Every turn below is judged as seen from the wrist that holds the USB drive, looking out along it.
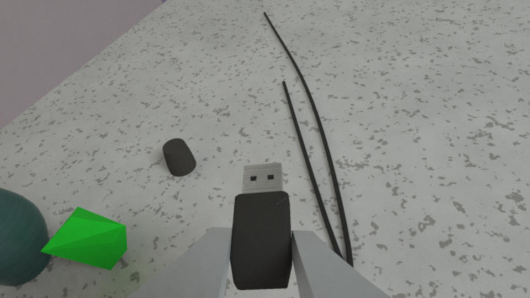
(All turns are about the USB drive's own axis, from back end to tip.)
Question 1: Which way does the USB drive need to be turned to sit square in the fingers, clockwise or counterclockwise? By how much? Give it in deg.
clockwise, 12°

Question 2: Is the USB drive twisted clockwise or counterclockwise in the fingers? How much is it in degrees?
counterclockwise, 12°

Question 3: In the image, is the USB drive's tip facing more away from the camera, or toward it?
away
